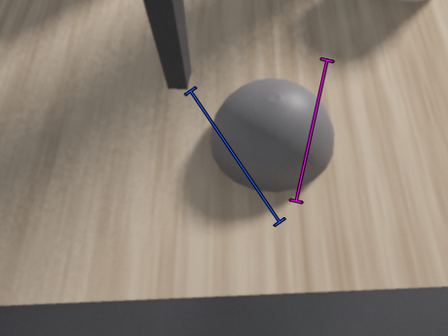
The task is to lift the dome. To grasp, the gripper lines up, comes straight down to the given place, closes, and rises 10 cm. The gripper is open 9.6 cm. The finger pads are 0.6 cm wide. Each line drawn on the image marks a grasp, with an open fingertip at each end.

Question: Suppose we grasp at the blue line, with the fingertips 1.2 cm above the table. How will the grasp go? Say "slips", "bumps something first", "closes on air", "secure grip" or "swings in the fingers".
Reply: slips
